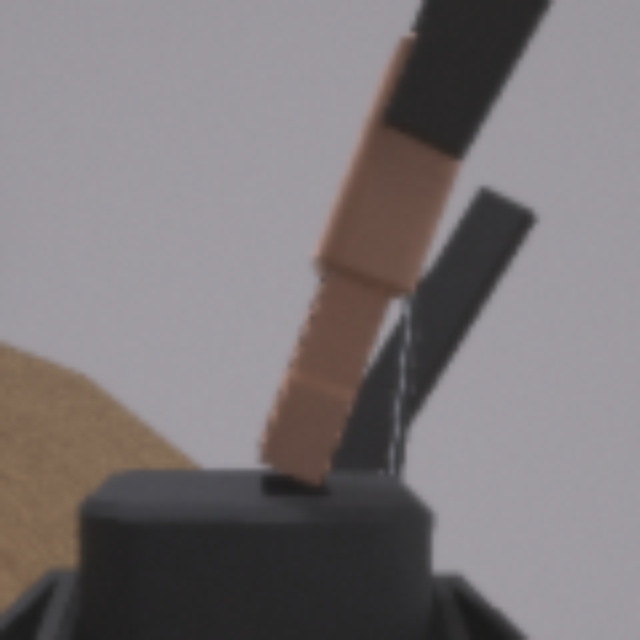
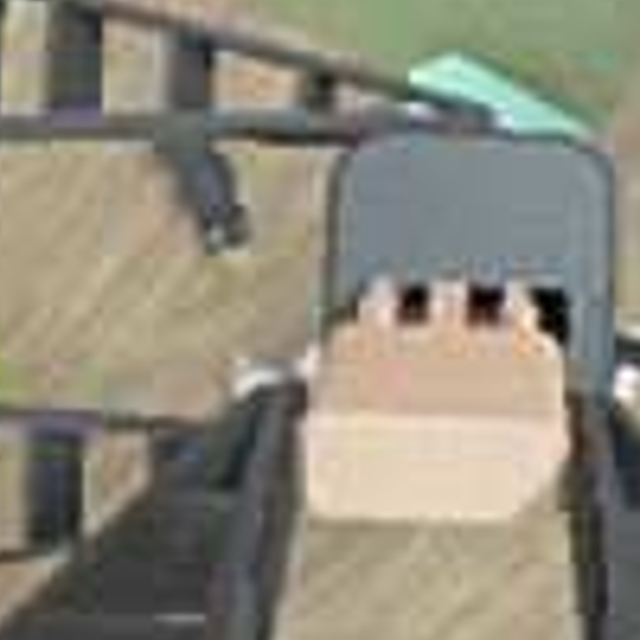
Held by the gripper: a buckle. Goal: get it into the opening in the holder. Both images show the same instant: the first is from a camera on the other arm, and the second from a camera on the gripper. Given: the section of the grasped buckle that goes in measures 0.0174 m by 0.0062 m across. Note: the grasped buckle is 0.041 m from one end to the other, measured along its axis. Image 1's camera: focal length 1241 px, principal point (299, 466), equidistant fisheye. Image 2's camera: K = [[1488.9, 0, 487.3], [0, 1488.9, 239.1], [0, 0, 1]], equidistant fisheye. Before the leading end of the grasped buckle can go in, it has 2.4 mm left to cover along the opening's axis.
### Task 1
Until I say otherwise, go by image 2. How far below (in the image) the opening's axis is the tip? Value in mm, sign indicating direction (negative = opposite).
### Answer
-1

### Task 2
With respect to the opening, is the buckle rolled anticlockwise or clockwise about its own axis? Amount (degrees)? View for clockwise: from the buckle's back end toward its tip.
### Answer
0°

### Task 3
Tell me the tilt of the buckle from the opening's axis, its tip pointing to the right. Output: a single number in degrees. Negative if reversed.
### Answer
2

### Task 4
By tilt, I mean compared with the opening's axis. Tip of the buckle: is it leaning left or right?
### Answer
Right.

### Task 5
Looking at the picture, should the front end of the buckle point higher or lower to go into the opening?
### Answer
lower

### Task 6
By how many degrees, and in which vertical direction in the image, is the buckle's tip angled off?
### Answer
20° up

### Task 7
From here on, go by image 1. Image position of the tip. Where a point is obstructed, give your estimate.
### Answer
(287, 463)

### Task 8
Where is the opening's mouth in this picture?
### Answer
(294, 484)

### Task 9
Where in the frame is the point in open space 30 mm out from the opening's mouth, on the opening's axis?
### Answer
(299, 182)

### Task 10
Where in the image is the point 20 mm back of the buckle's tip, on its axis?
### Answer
(361, 268)

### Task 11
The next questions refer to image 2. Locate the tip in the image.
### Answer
(448, 308)

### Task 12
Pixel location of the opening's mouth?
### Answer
(484, 317)

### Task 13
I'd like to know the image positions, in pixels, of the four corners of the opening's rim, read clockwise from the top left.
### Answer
(402, 283), (569, 289), (567, 351), (399, 345)

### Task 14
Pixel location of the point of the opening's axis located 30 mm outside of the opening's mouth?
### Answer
(496, 312)

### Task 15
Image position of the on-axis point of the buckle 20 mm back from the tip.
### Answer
(441, 377)

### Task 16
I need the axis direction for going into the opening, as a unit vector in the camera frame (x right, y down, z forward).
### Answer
[-0.03, 0.07, 1.00]

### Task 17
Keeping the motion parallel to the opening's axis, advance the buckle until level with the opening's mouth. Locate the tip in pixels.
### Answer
(448, 309)

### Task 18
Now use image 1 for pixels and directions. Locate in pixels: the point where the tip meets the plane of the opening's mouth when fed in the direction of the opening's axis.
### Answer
(287, 488)
